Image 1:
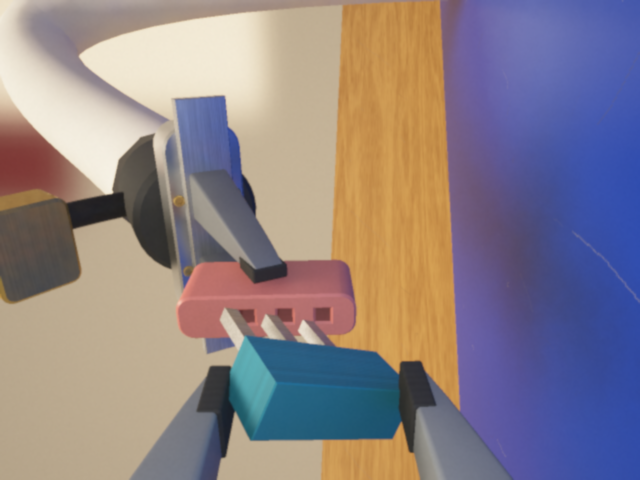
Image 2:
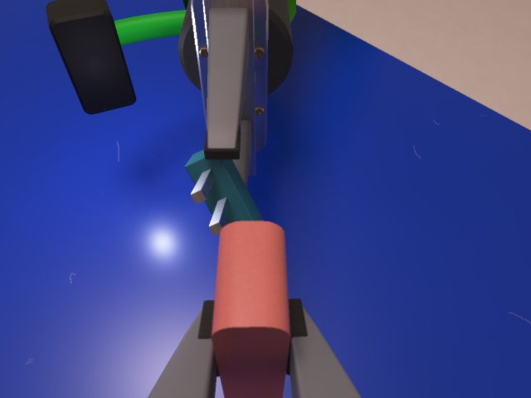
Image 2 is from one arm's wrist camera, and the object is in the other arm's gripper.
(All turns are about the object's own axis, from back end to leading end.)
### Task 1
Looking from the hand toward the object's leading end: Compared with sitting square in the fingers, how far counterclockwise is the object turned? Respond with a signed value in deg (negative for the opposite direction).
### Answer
-26
